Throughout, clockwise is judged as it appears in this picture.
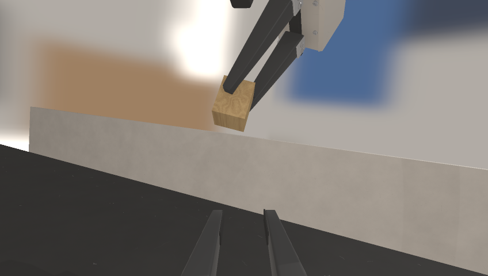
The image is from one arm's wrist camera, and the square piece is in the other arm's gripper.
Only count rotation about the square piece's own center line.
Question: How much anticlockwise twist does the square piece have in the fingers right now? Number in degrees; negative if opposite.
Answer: -18
